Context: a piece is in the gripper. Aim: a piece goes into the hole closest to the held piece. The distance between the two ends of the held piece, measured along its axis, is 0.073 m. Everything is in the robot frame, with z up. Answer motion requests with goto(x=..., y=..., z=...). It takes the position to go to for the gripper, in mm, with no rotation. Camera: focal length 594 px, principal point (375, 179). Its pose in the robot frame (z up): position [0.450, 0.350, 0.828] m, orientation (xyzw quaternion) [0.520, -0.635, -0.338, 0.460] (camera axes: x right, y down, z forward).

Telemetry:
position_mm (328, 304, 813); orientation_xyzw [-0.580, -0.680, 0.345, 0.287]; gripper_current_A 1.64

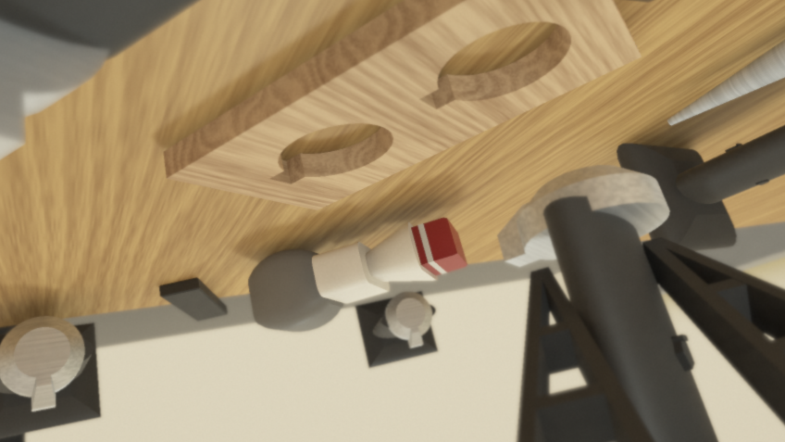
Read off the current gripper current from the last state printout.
1.64 A
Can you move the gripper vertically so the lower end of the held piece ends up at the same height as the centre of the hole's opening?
goto(x=328, y=304, z=784)
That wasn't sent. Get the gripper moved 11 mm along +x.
goto(x=339, y=304, z=813)
